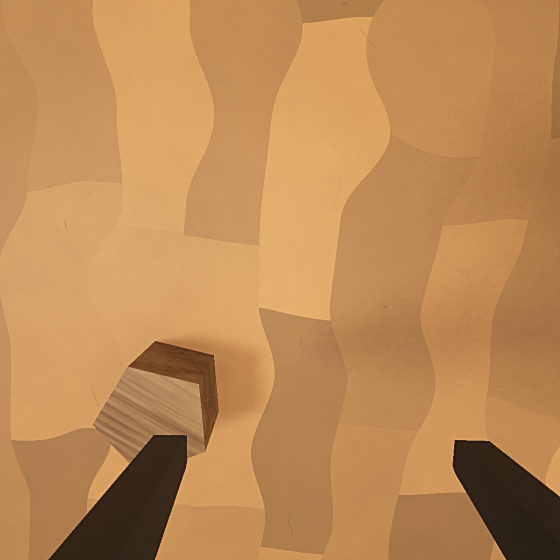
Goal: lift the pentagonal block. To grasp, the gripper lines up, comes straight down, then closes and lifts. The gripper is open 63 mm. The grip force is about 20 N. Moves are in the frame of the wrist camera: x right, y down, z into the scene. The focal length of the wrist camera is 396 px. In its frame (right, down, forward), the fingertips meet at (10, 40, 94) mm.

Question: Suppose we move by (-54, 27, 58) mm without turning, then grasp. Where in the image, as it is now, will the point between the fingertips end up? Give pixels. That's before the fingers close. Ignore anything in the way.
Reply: (163, 455)

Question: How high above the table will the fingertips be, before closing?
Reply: 15 mm

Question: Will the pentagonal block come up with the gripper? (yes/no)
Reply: no

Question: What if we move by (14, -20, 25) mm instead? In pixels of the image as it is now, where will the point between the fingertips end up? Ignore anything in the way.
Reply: (359, 349)

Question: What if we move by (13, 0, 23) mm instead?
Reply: (355, 417)

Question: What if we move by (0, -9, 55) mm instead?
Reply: (305, 364)

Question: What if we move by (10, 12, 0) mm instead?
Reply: (361, 502)

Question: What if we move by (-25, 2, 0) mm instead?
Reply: (214, 461)

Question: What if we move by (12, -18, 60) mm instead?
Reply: (336, 336)

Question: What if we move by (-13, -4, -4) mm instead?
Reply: (264, 440)

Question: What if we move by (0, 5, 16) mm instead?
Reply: (314, 445)
